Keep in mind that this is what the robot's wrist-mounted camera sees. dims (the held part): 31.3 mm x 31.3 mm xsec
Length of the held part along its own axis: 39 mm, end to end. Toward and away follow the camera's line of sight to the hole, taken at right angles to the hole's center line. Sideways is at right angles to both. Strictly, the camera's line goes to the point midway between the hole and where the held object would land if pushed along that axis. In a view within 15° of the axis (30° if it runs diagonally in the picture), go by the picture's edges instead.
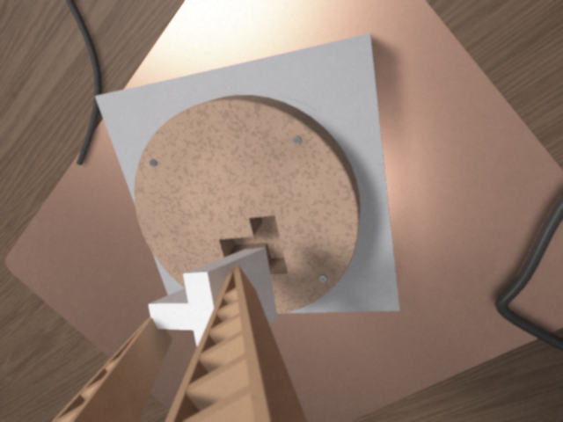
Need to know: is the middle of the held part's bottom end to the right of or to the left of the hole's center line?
Right
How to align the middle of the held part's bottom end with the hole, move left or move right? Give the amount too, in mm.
5 mm left
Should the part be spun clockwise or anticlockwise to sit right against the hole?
clockwise
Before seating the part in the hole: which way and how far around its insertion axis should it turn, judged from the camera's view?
clockwise 5°
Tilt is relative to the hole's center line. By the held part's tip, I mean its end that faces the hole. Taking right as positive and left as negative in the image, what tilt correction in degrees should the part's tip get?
-20°
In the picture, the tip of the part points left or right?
right
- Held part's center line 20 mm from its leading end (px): (214, 298)
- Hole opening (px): (250, 247)
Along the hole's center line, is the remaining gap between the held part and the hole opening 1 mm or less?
No
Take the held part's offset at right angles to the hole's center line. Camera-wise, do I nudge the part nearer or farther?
farther
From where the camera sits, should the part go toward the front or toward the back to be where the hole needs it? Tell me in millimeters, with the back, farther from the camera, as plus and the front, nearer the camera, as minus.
+4 mm
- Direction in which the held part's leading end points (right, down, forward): [0.47, -0.12, 0.88]
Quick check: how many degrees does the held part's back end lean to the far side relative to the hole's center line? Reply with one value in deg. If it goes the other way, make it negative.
-5
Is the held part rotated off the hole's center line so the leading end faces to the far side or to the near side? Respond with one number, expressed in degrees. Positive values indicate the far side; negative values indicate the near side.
5
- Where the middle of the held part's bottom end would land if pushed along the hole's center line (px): (262, 247)
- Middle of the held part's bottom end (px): (242, 284)
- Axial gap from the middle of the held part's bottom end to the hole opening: 35 mm
